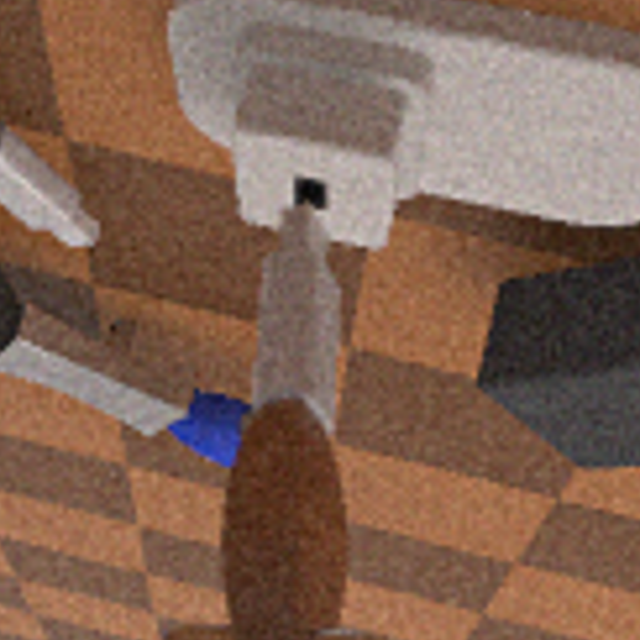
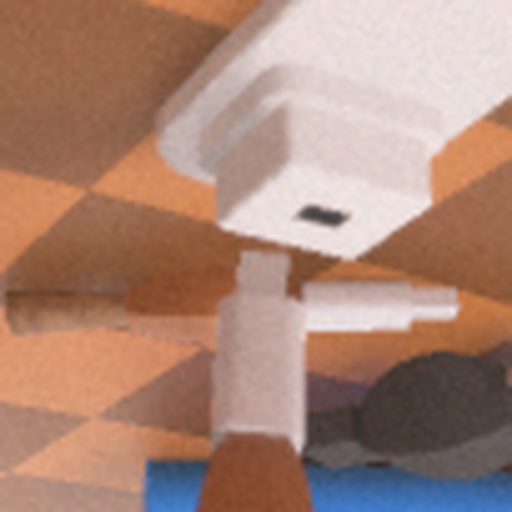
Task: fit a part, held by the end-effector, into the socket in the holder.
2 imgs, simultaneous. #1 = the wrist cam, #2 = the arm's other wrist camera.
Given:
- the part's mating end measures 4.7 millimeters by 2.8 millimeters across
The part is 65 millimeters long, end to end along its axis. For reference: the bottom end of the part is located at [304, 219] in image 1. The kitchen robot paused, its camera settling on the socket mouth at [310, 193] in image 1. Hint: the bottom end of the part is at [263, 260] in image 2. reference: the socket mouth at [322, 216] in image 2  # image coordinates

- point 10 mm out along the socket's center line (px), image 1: [286, 277]
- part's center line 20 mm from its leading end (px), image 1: [294, 394]
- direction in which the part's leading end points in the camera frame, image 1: [0.07, -0.89, 0.45]
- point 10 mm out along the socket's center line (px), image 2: [325, 300]
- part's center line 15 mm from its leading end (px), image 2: [258, 379]
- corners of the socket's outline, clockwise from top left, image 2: [293, 217], [309, 204], [352, 215], [335, 227]
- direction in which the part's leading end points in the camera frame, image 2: [0.07, -0.89, 0.45]
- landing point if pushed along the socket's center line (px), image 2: [261, 194]
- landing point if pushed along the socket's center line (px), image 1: [324, 151]
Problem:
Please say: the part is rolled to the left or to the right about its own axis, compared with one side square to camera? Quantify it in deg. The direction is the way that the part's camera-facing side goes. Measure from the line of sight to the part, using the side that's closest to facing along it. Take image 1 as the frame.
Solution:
Hard to tell from this view: somewhere between 46 degrees left and 4 degrees right. I'd look again from closer, or from another side.
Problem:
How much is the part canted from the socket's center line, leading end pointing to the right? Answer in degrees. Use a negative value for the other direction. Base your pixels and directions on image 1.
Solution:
-10
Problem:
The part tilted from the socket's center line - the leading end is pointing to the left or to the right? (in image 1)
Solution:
left
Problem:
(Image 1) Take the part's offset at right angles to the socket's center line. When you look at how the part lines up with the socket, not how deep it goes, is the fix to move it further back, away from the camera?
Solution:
Yes
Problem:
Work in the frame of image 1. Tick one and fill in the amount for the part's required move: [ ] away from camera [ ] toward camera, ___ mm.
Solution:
Away from camera, 8.4 mm
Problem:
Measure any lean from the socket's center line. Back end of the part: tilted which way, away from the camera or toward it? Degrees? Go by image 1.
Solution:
Toward the camera, 11°
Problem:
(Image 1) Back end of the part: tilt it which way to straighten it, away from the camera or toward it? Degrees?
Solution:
Away from the camera, 11°
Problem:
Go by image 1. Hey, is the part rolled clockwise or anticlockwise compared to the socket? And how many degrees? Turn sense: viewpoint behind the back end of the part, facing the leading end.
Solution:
Can't tell exactly from this view: probably between 17 degrees anticlockwise and 50 degrees anticlockwise. A closer look or another angle would help.
